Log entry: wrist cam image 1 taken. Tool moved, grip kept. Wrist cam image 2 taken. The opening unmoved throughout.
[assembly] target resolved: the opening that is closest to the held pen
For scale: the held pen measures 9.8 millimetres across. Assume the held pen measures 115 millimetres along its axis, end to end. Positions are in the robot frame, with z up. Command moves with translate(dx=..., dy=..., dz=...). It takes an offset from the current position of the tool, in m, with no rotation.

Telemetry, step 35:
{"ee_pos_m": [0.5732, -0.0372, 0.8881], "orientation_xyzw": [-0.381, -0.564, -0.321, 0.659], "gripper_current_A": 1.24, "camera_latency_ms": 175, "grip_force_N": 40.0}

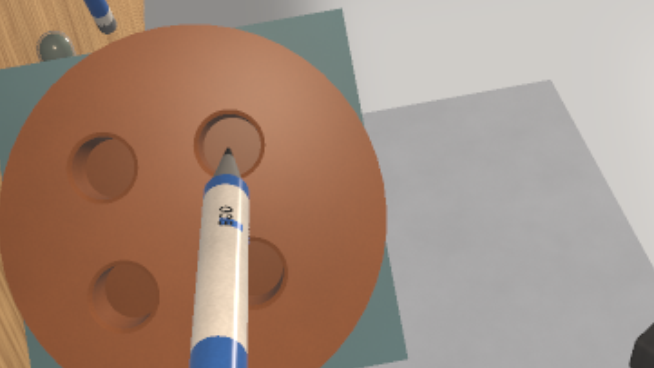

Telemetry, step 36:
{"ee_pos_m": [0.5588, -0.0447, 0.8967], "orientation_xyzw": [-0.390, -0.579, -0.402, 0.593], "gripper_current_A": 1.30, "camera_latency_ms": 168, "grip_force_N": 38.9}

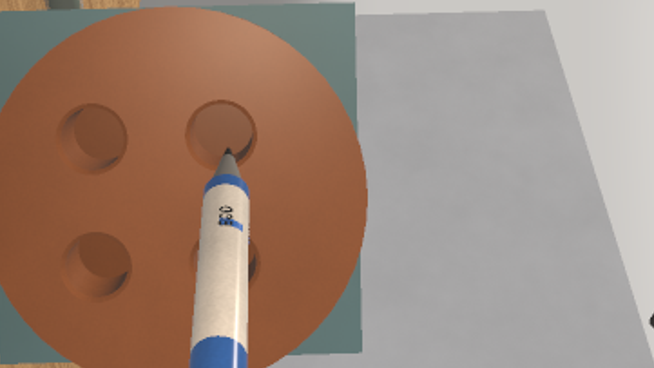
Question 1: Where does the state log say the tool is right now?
[0.5588, -0.0447, 0.8967]

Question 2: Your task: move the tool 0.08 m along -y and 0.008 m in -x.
translate(dx=-0.0080, dy=-0.0800, dz=0.0000)

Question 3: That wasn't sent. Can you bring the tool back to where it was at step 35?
translate(dx=0.0144, dy=0.0075, dz=-0.0086)
